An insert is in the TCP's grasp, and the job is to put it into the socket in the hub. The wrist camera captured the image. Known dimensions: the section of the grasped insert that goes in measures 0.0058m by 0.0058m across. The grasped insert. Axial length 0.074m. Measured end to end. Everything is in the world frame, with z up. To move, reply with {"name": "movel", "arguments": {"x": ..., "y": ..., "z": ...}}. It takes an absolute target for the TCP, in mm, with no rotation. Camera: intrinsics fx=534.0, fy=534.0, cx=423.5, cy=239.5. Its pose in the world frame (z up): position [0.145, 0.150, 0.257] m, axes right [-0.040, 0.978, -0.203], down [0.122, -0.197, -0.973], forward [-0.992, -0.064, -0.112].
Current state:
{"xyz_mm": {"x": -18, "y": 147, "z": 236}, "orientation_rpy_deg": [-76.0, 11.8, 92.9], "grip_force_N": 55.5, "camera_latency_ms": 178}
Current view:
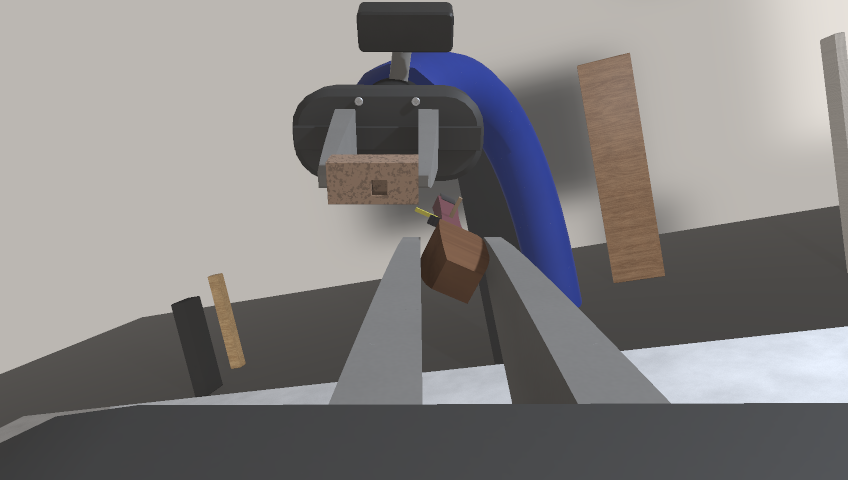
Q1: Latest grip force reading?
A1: 55.5 N

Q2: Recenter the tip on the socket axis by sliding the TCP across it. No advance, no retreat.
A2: {"name": "movel", "arguments": {"x": -16, "y": 122, "z": 244}}
